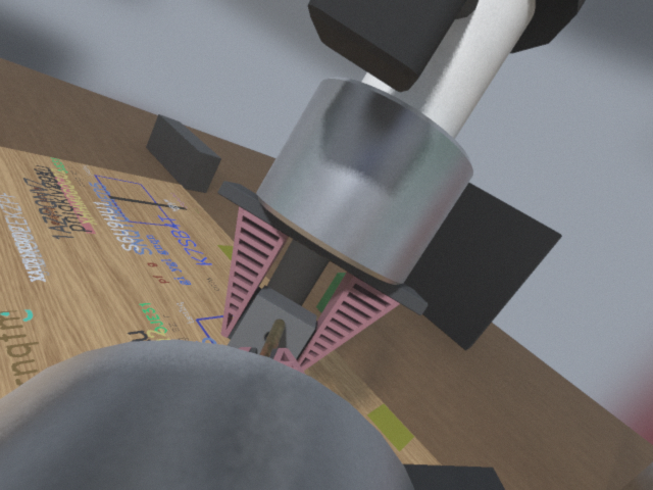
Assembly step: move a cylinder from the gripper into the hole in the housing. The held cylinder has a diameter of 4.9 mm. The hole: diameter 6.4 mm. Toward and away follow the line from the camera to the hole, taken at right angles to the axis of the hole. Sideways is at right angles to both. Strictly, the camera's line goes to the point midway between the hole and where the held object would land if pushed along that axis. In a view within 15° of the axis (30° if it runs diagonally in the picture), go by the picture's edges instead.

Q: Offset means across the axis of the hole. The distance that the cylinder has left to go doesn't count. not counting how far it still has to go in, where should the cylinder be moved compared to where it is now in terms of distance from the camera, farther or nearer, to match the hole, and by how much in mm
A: farther, 7.6 mm
